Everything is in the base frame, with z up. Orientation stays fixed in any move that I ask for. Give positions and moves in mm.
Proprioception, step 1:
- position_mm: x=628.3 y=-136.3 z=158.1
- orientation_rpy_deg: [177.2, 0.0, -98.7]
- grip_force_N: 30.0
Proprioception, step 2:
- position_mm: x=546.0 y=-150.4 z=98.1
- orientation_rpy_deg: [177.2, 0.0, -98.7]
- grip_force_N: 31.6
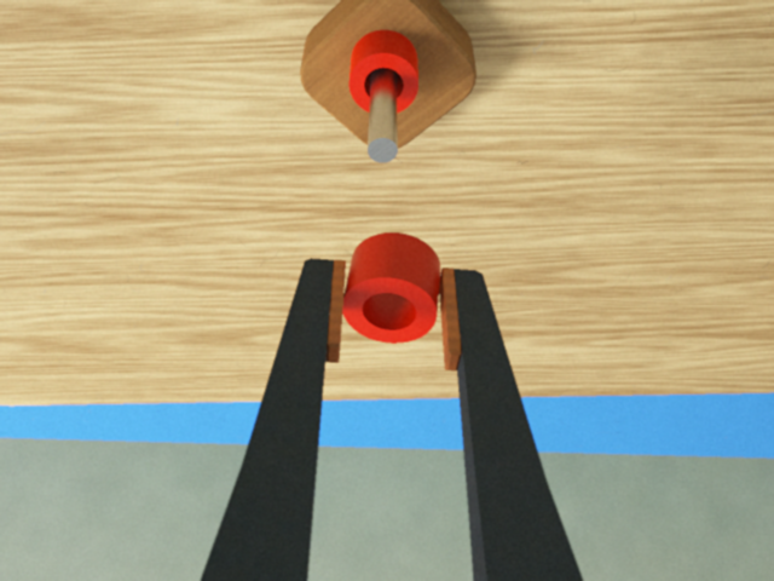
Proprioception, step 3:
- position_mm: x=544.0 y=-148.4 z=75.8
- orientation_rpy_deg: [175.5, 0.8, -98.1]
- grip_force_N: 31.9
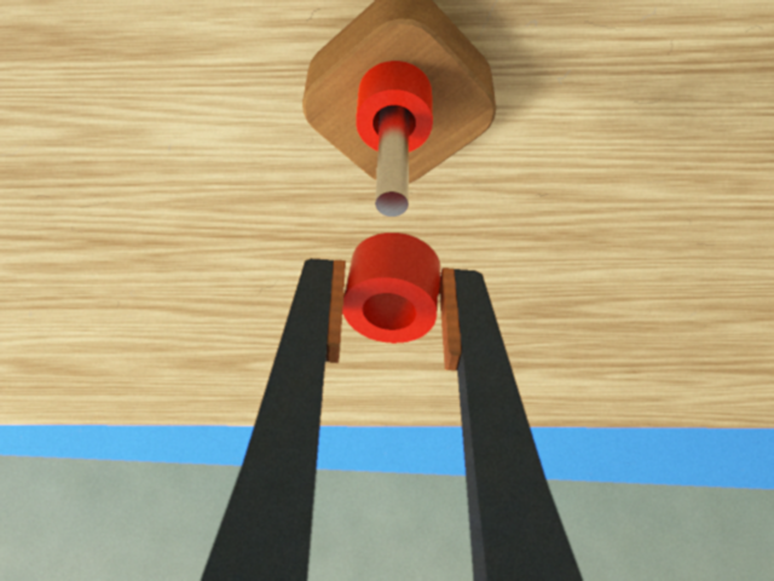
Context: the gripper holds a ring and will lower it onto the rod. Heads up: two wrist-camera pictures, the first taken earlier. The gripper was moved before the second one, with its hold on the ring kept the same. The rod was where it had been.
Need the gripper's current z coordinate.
75.8

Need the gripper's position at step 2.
x=546.0 y=-150.4 z=98.1

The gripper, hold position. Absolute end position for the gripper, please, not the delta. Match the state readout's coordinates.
x=544.0 y=-148.4 z=75.8
